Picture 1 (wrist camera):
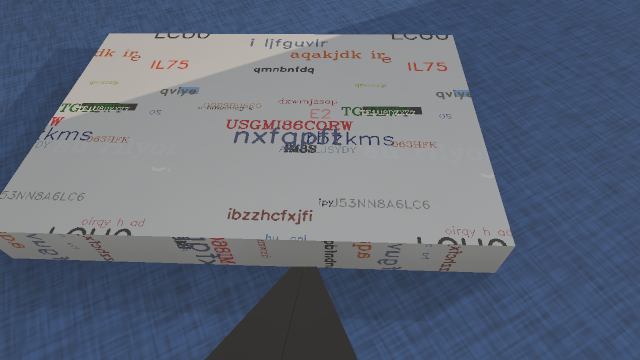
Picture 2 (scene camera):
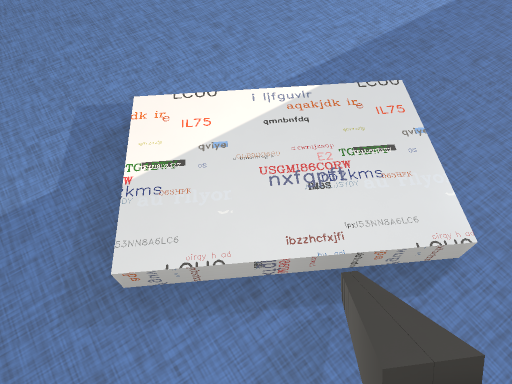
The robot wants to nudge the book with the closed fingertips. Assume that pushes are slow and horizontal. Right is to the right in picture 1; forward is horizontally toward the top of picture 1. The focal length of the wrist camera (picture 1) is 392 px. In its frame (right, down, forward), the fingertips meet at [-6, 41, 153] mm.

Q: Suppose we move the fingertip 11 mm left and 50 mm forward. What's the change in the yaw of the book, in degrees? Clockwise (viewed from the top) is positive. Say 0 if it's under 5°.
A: 0

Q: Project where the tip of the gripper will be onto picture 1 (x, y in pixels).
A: [283, 184]
